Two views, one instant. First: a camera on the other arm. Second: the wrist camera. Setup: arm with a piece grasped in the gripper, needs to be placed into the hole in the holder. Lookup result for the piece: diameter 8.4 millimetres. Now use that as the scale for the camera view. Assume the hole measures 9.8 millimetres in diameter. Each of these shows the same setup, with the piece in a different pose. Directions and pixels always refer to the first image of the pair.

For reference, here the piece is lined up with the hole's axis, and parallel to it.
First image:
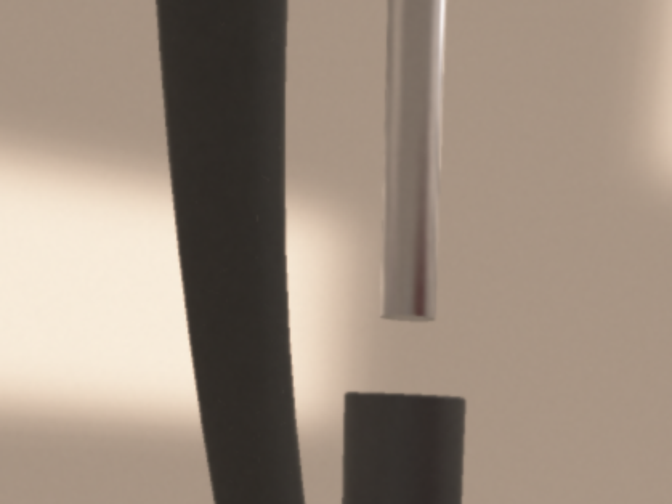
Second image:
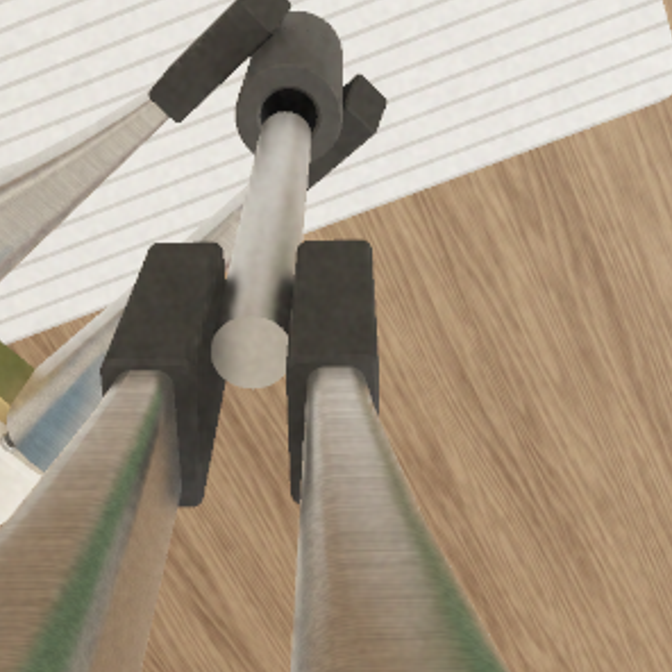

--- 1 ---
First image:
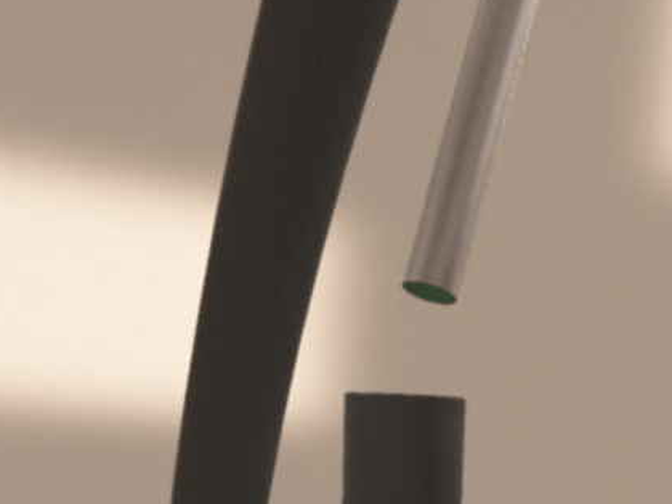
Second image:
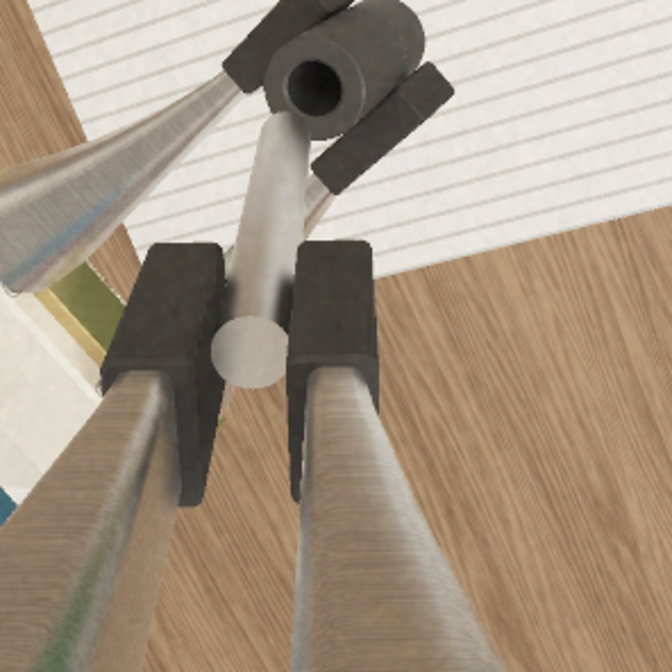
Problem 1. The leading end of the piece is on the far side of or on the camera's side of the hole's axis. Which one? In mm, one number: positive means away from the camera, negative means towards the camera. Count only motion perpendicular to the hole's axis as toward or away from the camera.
-3.3

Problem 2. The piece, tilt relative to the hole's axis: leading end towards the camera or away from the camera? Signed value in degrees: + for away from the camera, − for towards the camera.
-10
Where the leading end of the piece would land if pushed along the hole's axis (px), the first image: (426,395)

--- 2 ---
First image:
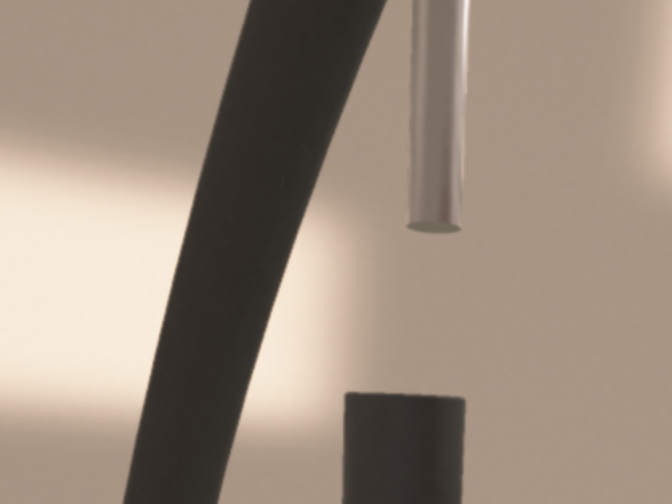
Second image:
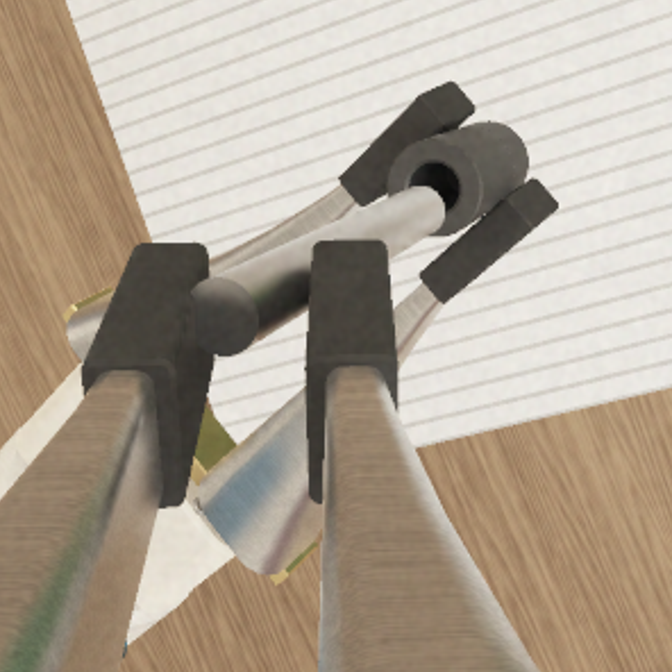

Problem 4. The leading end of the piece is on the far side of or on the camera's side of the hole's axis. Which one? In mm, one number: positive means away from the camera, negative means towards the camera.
3.0

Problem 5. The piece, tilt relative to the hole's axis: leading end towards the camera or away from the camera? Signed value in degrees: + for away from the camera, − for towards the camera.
0
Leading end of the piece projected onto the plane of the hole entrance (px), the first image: (428,396)
